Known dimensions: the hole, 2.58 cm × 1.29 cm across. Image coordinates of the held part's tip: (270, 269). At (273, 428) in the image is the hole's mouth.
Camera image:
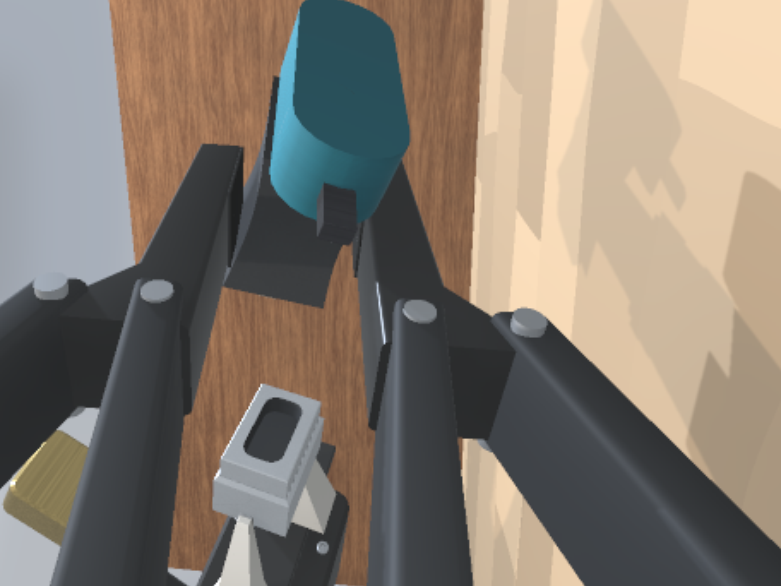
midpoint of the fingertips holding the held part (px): (298, 186)
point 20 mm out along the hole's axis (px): (278, 381)
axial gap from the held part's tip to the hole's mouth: 70 mm
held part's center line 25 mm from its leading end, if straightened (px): (277, 175)
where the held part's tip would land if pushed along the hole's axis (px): (255, 466)

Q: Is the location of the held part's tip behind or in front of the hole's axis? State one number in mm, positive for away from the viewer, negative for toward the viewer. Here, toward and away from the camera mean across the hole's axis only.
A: -15

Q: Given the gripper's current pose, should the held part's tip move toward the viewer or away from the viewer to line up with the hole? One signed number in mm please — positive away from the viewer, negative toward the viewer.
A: 15

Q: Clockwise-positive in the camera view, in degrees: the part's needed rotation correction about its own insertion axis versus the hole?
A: 19°

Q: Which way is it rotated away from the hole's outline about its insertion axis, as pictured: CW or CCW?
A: CCW

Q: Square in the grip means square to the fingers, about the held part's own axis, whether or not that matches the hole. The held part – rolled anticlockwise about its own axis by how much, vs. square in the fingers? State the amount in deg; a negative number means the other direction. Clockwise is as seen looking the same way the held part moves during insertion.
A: 1

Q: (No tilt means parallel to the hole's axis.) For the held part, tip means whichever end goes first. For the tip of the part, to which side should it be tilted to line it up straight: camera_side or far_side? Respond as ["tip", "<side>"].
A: ["tip", "camera_side"]

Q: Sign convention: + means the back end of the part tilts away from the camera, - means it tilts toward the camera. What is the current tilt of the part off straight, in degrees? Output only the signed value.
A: -13

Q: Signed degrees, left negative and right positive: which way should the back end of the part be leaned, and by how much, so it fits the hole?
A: -12°

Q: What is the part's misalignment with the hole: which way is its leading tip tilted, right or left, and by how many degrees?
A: Left, 12 degrees
